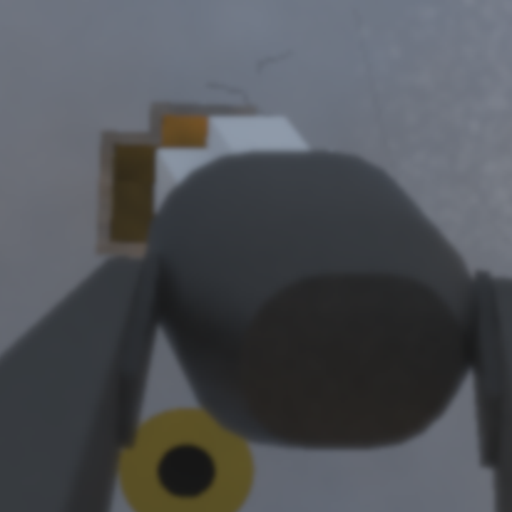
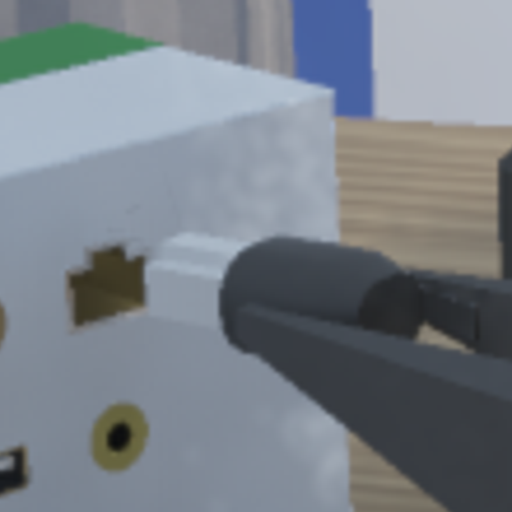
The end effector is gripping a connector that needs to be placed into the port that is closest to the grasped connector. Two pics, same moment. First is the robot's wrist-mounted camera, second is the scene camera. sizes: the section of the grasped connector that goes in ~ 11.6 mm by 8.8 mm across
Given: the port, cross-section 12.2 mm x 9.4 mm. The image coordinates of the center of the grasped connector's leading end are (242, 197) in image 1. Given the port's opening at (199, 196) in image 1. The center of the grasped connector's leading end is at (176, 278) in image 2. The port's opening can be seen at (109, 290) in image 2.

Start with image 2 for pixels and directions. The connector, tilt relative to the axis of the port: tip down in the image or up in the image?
down
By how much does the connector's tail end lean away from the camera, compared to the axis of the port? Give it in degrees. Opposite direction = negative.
7
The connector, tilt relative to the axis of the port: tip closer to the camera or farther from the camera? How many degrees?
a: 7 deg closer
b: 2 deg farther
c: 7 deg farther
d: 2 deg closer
a
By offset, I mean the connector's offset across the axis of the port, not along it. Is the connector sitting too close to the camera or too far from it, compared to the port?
Too far
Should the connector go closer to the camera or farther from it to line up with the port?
Closer
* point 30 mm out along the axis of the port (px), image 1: (197, 339)
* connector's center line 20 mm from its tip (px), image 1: (298, 281)
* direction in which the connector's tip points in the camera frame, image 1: [-0.22, -0.23, 0.95]
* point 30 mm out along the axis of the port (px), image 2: (253, 340)
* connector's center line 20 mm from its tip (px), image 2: (292, 299)
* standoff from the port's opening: 11.0 mm
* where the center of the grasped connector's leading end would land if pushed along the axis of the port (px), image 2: (124, 261)
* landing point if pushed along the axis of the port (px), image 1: (241, 151)
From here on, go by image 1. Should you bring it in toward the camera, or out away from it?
Out away from it
